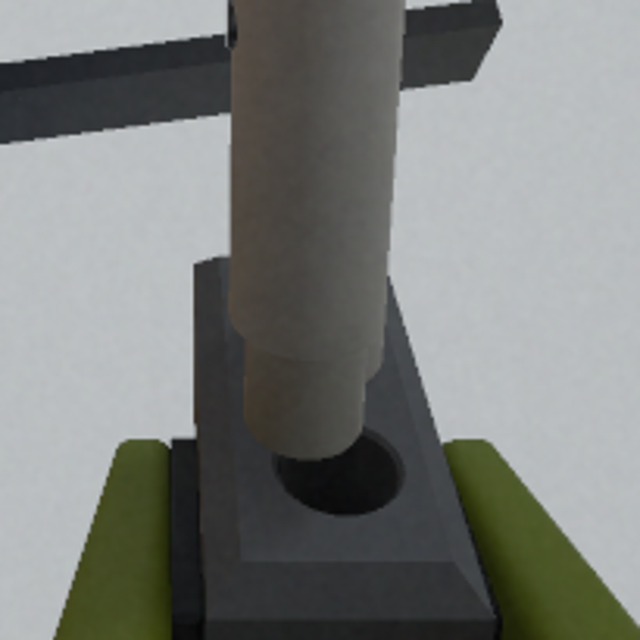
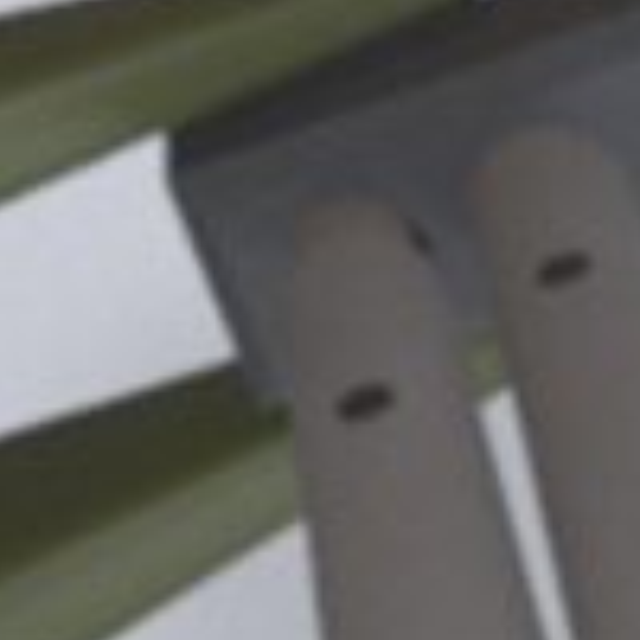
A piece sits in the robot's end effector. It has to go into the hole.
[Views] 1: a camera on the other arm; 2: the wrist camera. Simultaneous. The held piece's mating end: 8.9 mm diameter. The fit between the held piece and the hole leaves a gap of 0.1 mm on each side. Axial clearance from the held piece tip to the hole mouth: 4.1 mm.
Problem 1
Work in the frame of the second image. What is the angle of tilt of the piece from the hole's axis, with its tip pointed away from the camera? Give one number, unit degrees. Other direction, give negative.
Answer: 0.7

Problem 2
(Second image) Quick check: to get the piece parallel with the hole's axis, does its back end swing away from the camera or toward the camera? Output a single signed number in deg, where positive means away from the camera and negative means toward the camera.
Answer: 0.7

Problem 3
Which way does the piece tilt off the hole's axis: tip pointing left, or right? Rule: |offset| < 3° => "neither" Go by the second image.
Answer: neither

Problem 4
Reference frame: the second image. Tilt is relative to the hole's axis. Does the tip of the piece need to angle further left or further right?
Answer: Further right

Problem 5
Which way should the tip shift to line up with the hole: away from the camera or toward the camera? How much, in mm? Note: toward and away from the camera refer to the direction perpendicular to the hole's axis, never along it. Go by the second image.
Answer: away, 3 mm

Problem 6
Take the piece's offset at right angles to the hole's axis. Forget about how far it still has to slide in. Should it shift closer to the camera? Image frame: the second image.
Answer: No
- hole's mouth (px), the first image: (338, 465)
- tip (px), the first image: (303, 420)
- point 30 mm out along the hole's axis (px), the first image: (357, 105)
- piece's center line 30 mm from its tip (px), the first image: (314, 44)
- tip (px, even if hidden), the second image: (352, 256)
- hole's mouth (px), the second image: (363, 265)
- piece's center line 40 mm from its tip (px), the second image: (417, 571)
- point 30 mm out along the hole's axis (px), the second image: (393, 487)
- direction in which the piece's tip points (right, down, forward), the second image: [-0.02, -0.21, 0.98]
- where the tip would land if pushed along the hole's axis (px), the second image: (349, 231)
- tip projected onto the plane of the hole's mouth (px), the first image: (301, 465)
